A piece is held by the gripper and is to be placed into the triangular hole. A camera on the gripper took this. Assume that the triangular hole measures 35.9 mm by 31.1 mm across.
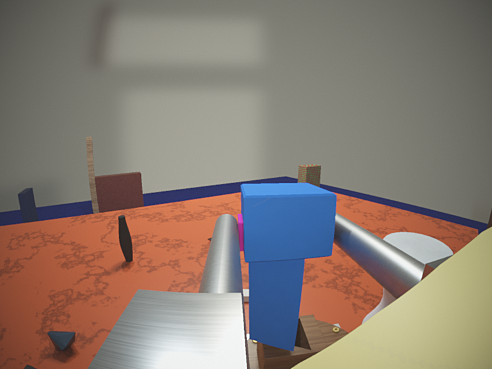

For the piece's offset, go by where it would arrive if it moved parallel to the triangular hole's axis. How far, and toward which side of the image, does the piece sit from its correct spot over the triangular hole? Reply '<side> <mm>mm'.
left 11.7mm
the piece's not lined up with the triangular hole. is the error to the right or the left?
to the left
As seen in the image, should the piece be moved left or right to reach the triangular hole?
Right
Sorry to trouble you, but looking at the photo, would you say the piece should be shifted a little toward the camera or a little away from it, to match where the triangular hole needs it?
away
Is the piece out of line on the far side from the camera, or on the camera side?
On the camera side, 8.9 mm.
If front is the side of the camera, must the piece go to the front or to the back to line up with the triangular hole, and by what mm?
To the back, 8.9 mm.
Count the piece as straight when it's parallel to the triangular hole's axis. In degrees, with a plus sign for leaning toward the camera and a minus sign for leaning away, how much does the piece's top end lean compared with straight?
-4°
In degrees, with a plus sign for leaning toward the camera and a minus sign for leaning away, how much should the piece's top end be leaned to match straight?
+4°
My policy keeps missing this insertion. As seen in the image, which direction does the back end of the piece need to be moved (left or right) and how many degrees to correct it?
Right, 2 degrees
